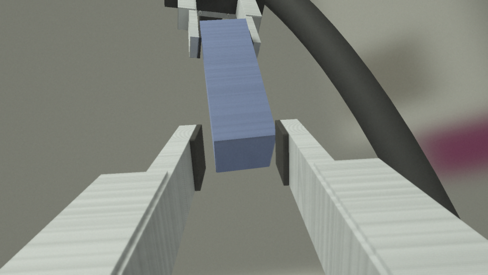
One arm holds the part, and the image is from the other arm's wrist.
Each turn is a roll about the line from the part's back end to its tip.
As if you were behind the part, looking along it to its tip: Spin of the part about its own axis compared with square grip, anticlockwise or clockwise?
clockwise
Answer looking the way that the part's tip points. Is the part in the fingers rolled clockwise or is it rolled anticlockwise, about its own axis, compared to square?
clockwise
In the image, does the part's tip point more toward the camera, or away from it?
toward
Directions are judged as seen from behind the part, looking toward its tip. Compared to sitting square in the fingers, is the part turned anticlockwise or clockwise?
clockwise
